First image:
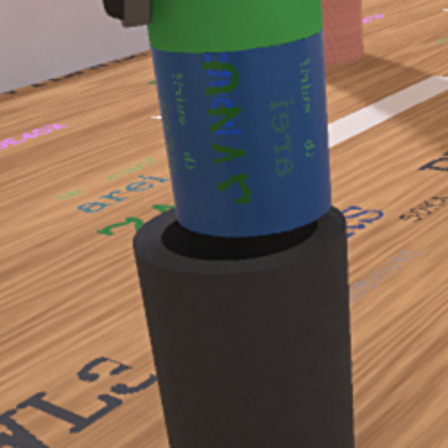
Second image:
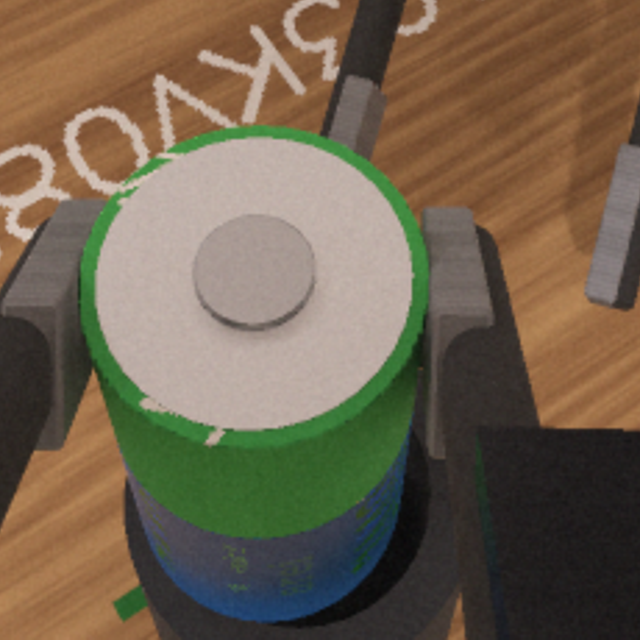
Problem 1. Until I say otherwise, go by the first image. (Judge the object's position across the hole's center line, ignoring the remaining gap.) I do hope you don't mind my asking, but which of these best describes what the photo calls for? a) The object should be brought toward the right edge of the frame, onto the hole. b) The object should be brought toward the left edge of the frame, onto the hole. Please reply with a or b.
b

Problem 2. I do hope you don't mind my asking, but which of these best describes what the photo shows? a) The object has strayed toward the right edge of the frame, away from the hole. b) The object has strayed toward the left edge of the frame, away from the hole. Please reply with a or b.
a

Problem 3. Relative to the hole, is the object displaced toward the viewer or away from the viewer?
Away from the viewer

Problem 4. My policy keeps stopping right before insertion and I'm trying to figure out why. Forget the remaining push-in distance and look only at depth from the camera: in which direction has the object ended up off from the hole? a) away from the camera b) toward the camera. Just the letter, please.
a

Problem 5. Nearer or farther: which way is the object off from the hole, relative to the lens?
Farther
